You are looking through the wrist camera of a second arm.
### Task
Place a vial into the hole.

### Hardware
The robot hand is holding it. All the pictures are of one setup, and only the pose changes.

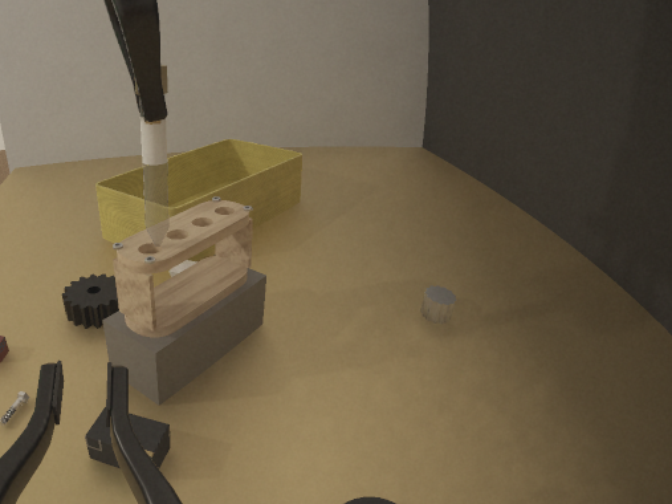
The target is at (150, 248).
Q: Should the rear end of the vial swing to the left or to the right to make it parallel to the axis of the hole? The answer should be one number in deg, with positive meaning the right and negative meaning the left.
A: -2

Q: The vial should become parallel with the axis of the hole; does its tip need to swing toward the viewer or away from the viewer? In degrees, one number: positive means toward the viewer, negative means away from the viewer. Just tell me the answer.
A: -1

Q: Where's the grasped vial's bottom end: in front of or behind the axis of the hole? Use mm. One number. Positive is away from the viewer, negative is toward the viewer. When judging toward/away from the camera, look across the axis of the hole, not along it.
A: 0.4

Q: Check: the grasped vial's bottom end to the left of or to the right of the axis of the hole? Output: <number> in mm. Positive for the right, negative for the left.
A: 4.6

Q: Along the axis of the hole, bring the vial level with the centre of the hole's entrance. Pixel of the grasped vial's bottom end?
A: (157, 247)

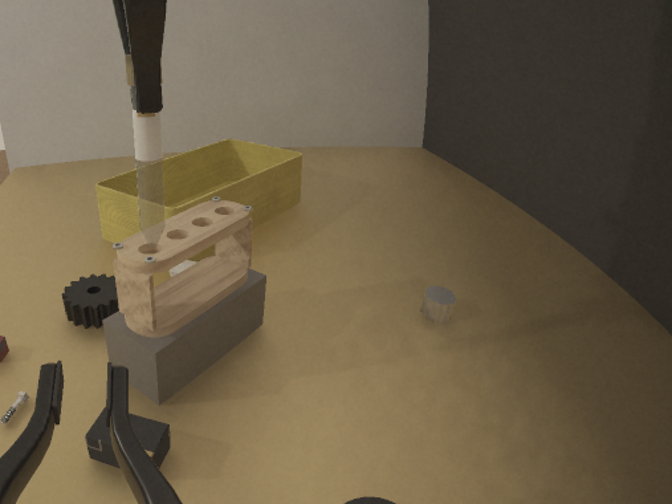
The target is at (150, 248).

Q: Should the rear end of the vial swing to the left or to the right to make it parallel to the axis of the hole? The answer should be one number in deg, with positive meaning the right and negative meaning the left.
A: -2

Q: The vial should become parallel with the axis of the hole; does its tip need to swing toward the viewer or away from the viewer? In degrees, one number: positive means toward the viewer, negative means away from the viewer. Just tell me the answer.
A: 1

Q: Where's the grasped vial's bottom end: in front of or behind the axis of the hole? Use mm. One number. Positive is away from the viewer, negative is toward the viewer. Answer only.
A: -14.8

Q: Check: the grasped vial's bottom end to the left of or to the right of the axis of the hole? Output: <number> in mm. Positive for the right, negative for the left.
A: 1.8

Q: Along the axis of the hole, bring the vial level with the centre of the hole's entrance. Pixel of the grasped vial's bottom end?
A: (154, 260)

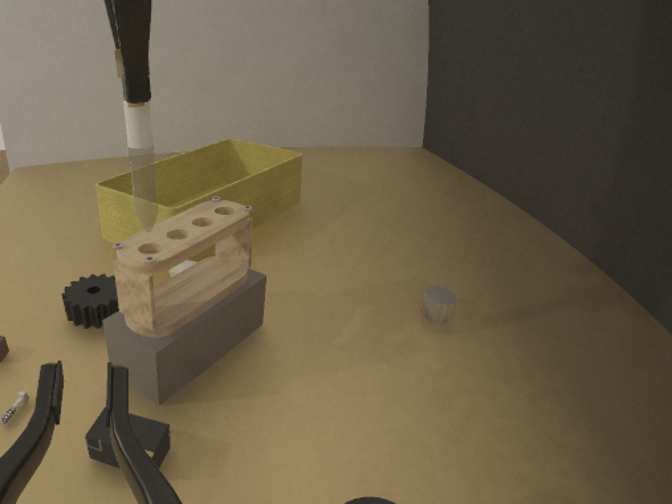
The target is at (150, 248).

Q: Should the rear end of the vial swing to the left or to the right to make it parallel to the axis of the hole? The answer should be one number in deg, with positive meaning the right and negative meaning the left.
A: 0

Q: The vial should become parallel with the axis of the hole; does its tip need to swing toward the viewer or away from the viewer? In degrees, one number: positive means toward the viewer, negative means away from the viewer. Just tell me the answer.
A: 0

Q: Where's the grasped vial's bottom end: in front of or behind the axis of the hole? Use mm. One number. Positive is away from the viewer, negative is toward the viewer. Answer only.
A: 0.0

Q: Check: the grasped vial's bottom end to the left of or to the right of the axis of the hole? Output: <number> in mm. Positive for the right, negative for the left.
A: 0.0

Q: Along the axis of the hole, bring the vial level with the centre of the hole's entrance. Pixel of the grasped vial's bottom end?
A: (150, 248)

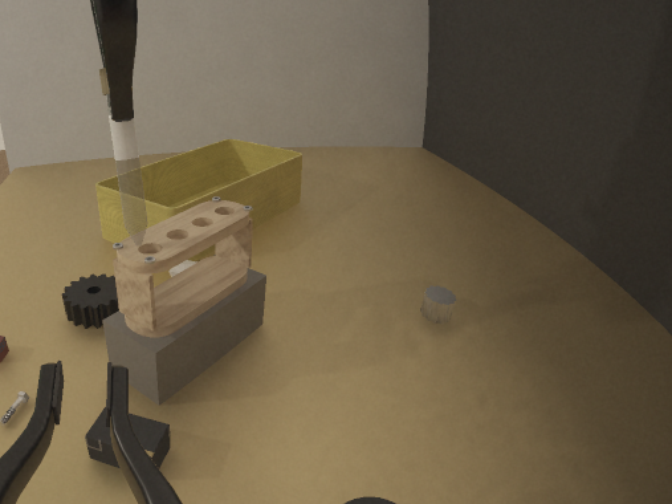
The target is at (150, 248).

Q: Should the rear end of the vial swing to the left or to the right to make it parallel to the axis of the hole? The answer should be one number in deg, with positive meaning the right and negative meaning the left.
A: 2

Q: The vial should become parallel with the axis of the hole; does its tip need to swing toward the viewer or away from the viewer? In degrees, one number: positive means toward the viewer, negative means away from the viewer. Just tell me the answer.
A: -11

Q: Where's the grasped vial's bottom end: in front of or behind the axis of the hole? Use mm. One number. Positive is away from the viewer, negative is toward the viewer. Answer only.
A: 0.3

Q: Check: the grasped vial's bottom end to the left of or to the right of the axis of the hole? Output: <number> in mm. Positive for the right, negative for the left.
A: -6.4

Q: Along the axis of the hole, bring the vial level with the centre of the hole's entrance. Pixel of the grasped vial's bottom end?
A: (139, 249)

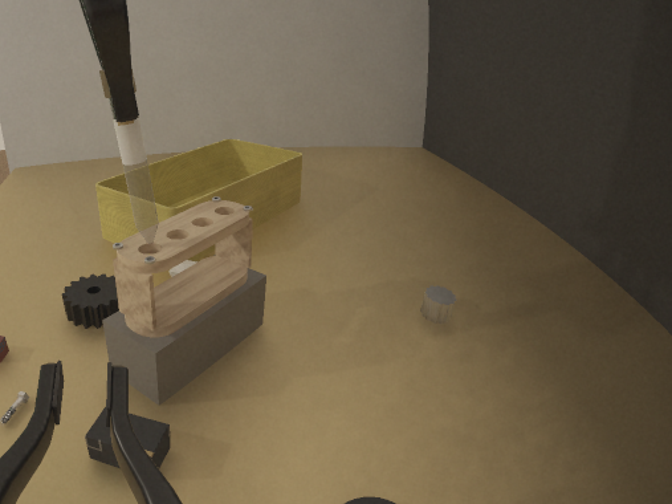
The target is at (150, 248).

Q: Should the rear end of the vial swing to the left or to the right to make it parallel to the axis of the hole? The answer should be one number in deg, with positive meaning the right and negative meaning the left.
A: 5

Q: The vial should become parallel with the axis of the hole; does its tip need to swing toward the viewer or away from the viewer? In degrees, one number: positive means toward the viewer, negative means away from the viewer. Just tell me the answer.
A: 1

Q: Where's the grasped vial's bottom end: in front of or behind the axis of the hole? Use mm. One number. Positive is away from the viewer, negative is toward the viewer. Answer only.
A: 2.5

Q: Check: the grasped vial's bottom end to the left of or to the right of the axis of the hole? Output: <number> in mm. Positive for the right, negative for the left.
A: 0.6

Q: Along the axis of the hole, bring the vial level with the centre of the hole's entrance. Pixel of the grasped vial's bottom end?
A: (150, 246)

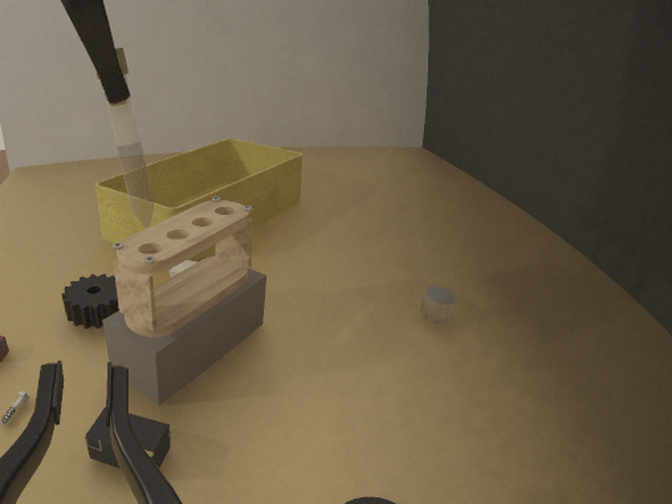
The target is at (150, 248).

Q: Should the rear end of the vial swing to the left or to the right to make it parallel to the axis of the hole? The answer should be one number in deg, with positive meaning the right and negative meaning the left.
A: 6

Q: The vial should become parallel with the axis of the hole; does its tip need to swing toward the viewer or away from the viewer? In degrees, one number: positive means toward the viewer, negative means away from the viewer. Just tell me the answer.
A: -3

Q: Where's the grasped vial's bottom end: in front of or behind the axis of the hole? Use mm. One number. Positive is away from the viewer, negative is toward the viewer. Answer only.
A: 5.4

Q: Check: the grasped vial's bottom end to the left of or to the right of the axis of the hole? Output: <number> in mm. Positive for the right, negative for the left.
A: -0.9

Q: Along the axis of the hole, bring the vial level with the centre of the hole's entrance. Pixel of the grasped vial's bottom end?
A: (148, 244)

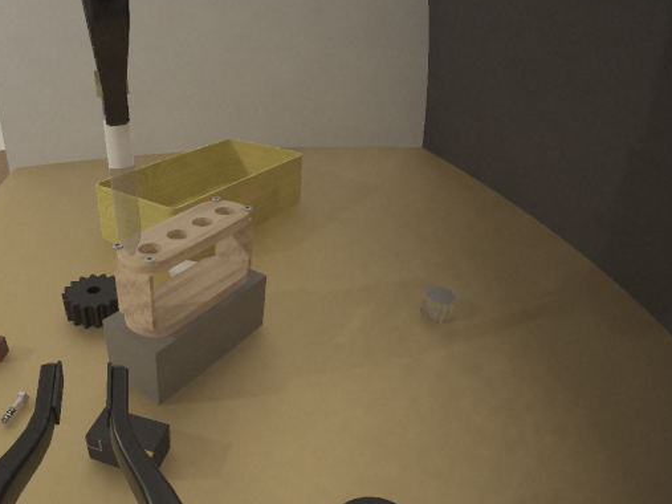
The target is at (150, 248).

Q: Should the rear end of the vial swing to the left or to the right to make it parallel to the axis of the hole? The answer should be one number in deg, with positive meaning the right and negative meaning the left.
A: 0

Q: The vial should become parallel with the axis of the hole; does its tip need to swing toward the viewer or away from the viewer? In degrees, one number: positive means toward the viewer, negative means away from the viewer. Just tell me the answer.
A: -7

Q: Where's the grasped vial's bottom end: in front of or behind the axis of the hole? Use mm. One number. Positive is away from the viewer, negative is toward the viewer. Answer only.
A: -10.8

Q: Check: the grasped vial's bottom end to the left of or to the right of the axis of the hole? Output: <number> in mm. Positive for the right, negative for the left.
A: -10.8

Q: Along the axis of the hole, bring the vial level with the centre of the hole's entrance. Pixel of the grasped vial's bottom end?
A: (132, 259)

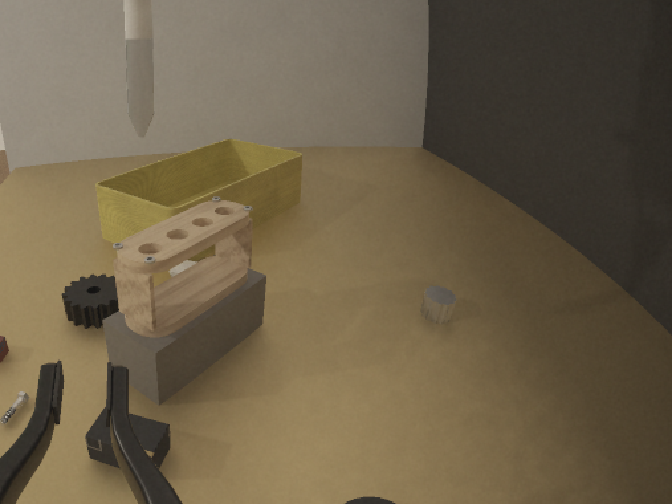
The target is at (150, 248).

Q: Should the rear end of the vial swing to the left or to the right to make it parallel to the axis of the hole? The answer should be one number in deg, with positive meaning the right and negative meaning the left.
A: -4

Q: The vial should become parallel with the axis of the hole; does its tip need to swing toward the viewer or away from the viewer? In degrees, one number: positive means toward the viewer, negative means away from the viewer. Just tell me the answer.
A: 1

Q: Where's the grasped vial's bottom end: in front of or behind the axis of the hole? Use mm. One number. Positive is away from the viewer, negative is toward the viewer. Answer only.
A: -5.9

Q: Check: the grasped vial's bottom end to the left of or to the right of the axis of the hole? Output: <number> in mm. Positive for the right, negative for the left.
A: 0.6

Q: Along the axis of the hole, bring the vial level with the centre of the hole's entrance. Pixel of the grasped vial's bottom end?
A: (151, 253)
